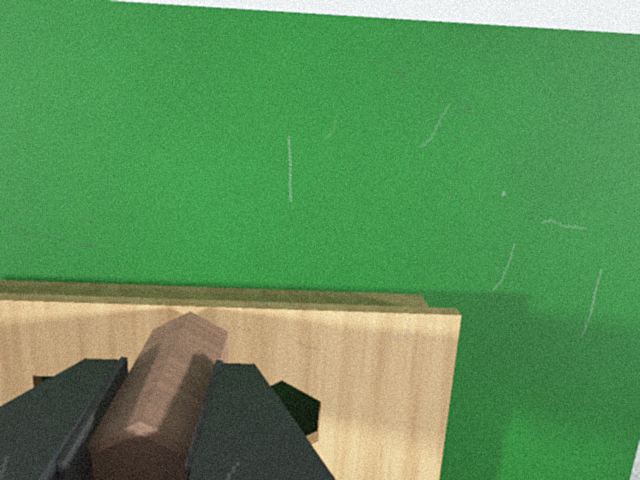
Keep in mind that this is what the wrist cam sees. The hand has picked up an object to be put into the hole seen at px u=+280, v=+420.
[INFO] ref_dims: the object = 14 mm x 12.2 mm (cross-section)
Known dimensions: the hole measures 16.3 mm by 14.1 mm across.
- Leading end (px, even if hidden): (192, 347)
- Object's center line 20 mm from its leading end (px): (162, 421)
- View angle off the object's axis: 31°
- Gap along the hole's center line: 1 mm
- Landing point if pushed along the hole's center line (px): (193, 343)
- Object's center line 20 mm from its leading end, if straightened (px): (164, 417)

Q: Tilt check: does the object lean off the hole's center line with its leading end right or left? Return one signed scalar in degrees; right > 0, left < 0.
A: 0

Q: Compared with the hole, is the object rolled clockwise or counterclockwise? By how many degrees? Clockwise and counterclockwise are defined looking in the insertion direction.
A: 0°

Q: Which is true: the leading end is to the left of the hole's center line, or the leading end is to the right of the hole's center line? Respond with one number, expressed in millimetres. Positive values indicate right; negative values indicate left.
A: -17

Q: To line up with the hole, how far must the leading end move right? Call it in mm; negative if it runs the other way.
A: 17

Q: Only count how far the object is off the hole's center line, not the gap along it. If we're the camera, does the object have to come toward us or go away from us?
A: away from us

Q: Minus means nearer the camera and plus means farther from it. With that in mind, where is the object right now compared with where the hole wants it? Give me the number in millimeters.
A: -12 mm

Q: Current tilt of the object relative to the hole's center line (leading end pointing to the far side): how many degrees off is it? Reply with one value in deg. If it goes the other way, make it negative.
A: -2

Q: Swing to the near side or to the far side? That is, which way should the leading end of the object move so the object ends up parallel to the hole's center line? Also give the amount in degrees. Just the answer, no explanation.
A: 2° to the far side
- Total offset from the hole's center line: 21 mm
